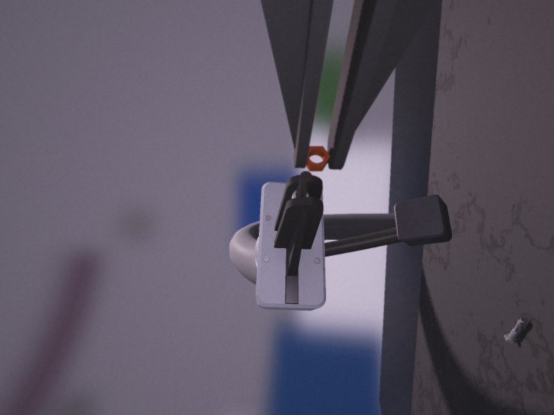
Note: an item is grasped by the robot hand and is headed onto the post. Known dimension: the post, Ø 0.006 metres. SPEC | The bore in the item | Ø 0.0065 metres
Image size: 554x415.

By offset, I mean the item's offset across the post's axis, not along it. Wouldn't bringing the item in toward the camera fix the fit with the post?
Yes
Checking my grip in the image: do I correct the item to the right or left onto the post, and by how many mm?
Left, 2 mm
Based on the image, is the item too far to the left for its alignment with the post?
No
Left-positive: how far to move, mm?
2 mm
